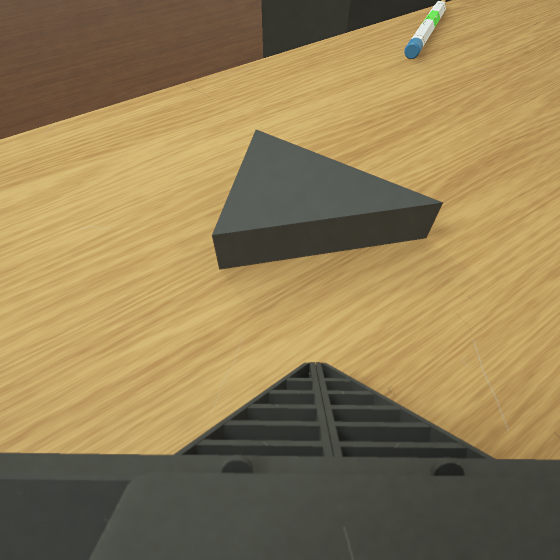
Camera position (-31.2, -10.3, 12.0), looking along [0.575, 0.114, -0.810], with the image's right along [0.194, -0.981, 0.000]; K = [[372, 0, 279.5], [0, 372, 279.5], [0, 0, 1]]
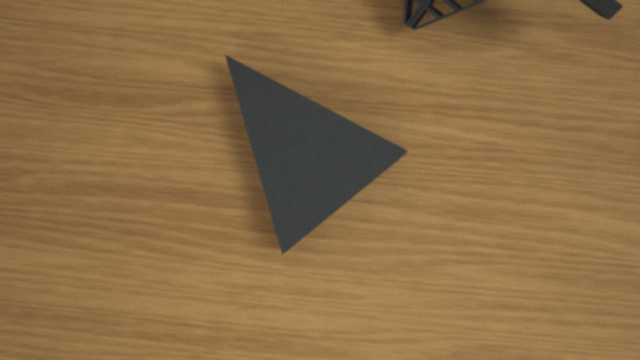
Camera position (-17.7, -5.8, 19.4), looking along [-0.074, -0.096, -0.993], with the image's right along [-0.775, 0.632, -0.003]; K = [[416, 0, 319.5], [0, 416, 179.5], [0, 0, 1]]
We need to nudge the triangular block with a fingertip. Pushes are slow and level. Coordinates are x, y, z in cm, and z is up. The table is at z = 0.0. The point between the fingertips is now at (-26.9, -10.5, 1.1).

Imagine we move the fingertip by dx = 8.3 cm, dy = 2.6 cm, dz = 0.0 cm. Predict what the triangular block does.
It slides, and turns clockwise by about 30° (seen from above).
